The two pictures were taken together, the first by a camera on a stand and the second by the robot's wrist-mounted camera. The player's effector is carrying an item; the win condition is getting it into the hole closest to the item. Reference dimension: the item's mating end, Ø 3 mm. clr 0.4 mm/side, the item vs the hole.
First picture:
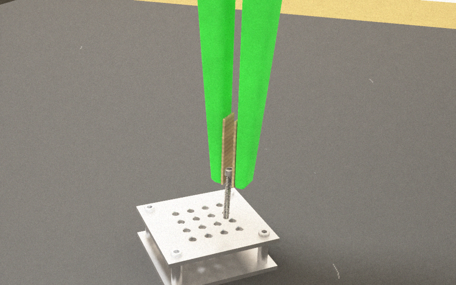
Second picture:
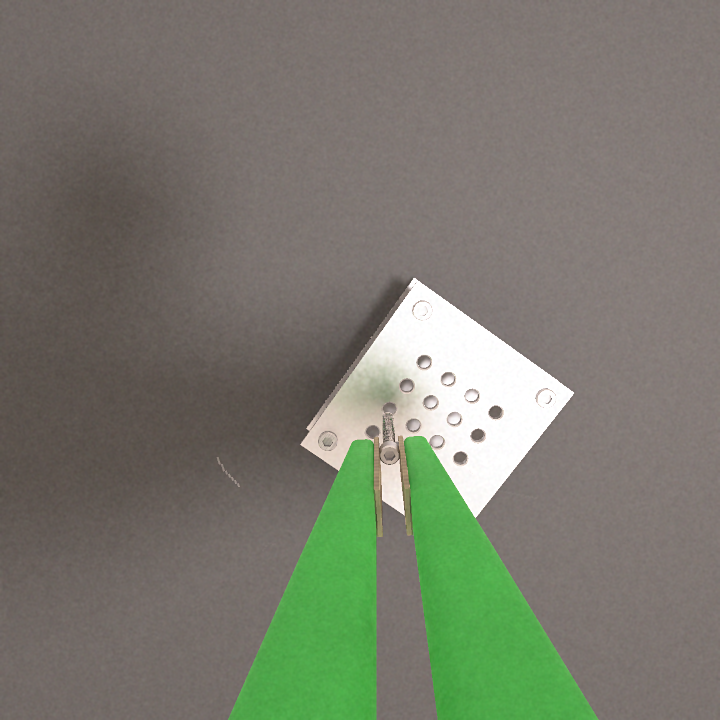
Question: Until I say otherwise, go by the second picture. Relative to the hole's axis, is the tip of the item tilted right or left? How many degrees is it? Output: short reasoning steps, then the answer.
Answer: Tip at (388, 417)
20 mm back along its center line: (389, 446)
If it were straight, that would be at (389, 440)
The difference has a component of 0.4 px left
At about 4.36 px/mm, that's 0.4 / 4.36 = 0.1 mm
Its rear end leans asin(0.1 / 20) = 0° that way
=> 0°

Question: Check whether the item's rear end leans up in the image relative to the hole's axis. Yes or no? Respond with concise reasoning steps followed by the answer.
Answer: Tip at (388, 417)
20 mm back along its center line: (389, 446)
If it were straight, that would be at (389, 440)
The difference has a component of 6.3 px down in the image
At about 4.19 px/mm, that's 6.3 / 4.19 = 1.5 mm
Its rear end leans asin(1.5 / 20) = 4° that way, so its tip points up in the image
=> no

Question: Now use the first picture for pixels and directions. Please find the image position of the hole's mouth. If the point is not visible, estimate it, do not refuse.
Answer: (224, 232)

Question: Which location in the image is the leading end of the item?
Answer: (225, 218)

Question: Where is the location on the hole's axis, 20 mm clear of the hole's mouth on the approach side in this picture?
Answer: (225, 195)

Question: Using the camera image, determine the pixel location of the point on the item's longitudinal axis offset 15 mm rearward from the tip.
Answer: (228, 189)

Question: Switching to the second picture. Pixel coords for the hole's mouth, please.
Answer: (389, 409)

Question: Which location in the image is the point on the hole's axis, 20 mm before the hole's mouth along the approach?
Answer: (391, 430)

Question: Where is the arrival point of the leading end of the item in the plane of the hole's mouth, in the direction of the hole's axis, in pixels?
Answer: (387, 409)

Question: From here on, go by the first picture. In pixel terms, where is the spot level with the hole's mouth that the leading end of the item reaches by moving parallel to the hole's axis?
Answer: (225, 232)

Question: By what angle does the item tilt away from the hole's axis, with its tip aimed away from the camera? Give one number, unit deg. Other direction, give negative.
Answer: -4

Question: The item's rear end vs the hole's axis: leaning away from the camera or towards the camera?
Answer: away
